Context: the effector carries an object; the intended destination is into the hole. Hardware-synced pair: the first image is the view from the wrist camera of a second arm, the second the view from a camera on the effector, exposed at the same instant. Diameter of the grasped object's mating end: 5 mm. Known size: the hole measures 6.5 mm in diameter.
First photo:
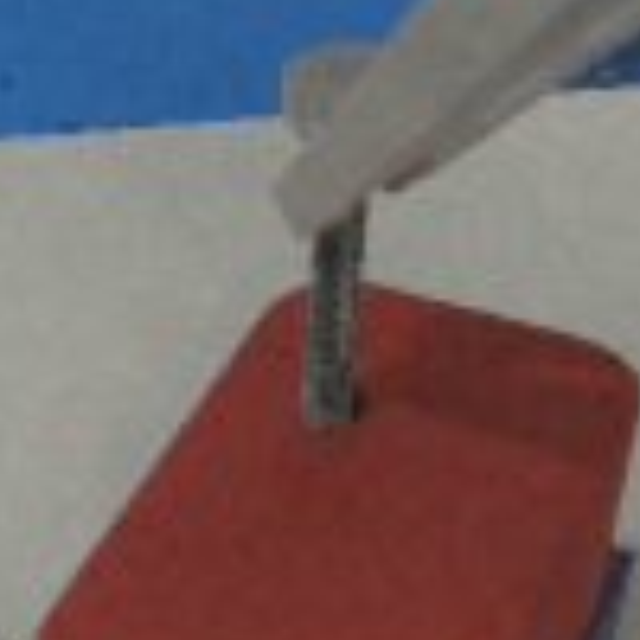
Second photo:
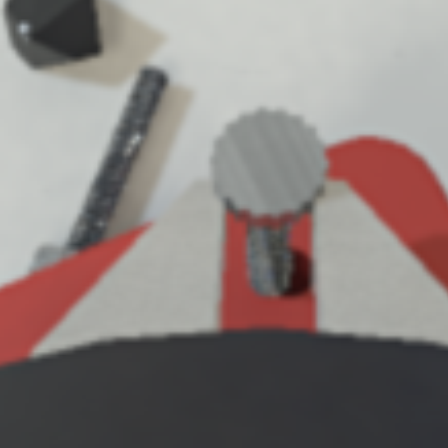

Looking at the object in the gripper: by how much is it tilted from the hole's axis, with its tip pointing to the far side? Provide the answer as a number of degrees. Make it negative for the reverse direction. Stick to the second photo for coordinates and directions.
0

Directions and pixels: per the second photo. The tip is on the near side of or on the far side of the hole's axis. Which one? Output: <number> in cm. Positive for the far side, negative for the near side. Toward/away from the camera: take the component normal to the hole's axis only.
-0.08
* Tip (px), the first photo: (324, 417)
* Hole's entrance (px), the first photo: (336, 404)
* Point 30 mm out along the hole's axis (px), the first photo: (360, 133)
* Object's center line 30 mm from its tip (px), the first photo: (346, 144)
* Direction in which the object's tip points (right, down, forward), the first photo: [0.01, 0.65, 0.76]
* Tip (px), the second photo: (268, 278)
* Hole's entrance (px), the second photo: (289, 272)
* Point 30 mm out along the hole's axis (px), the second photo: (292, 178)
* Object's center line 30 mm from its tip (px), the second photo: (268, 185)
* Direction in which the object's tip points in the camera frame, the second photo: [0.00, 0.38, 0.93]
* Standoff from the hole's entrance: 0.02 cm
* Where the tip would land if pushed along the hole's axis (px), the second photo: (268, 278)
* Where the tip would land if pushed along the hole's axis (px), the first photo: (324, 418)

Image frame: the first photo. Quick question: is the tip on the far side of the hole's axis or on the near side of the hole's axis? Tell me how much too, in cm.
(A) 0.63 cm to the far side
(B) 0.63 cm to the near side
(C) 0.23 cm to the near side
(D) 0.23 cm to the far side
C

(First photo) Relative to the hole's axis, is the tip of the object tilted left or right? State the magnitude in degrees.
0°
